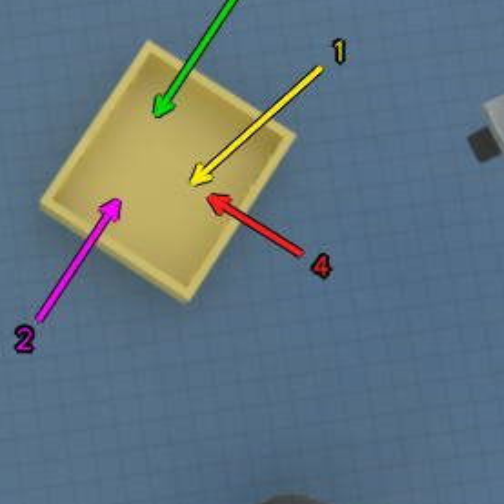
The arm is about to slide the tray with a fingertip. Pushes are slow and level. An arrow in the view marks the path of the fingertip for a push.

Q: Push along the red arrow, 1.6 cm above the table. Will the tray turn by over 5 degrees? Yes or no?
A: No
